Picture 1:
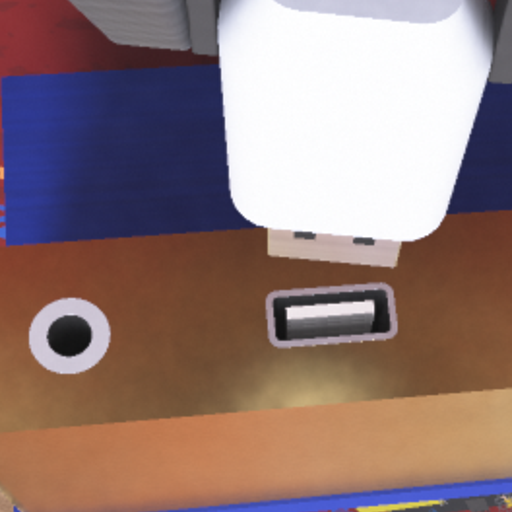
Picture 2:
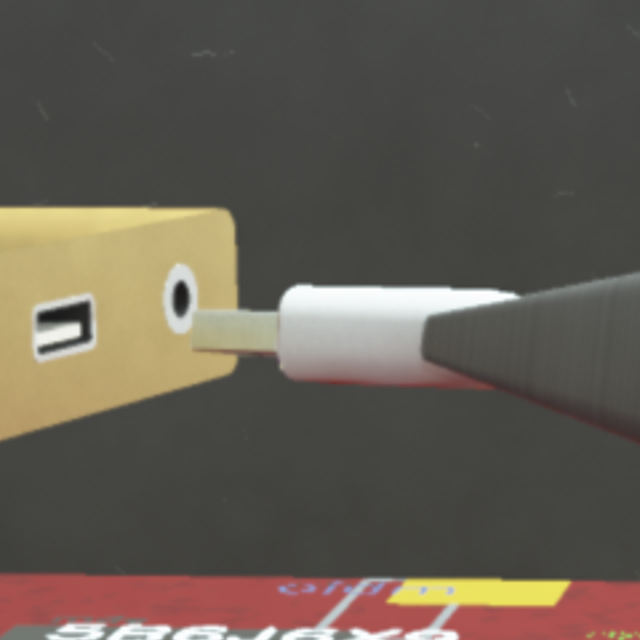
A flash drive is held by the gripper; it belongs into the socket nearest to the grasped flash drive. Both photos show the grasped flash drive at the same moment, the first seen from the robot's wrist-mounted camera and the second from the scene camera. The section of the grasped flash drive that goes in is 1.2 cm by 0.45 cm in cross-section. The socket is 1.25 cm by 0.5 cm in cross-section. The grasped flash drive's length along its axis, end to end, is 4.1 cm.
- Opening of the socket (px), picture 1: (331, 314)
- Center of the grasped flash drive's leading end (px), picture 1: (333, 240)
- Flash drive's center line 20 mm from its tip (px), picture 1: (345, 136)
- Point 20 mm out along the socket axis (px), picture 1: (341, 240)
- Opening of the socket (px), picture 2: (64, 327)
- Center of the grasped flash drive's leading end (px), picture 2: (215, 333)
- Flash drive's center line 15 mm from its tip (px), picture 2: (336, 336)
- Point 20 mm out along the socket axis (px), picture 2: (218, 331)
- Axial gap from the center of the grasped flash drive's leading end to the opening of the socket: 19.4 mm
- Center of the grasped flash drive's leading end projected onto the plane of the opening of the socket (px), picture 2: (67, 329)
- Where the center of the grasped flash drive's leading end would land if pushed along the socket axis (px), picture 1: (325, 312)
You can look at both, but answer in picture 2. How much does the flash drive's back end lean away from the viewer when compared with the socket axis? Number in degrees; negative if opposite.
0
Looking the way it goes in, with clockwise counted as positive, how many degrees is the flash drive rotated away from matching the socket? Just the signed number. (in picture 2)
+10
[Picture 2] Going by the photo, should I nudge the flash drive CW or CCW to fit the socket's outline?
Nudge it 10° CCW.
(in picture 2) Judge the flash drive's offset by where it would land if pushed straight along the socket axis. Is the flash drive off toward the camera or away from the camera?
away from the camera
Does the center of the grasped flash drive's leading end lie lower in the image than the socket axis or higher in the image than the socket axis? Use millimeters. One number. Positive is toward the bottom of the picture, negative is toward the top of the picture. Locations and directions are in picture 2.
0.2
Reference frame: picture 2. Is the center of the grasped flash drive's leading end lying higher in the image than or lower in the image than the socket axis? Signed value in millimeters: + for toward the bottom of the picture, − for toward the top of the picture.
0.2
